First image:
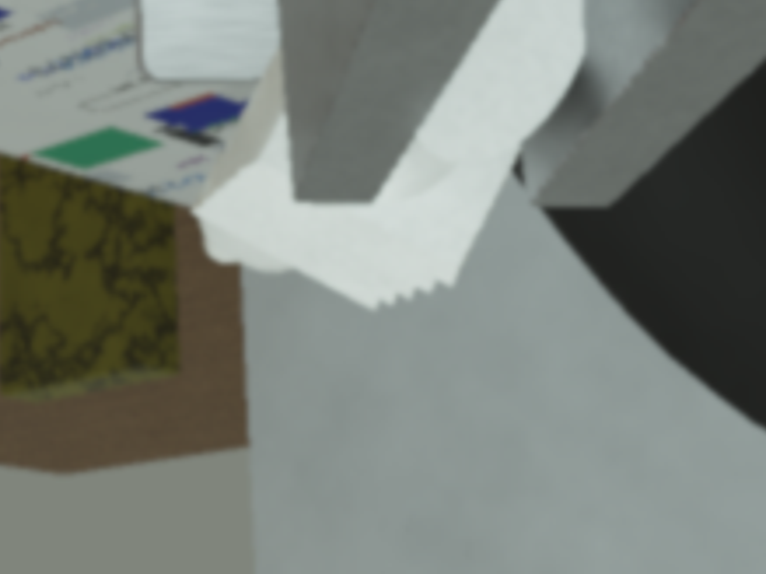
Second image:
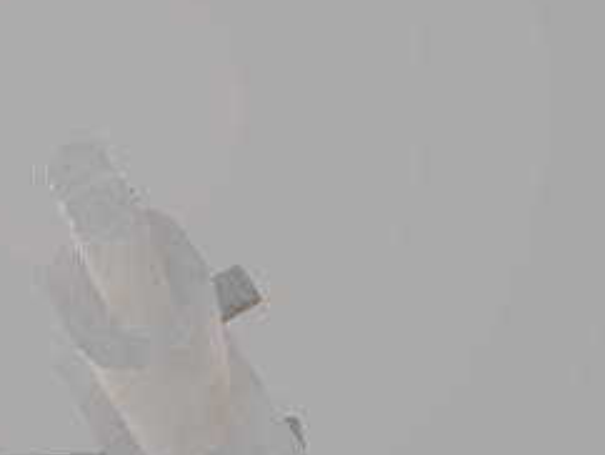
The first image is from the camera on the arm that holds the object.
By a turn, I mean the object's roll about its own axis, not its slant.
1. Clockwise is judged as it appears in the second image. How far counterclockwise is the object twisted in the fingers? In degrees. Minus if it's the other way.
28.1

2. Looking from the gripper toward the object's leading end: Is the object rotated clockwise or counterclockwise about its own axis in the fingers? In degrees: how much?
clockwise, 28.1 deg
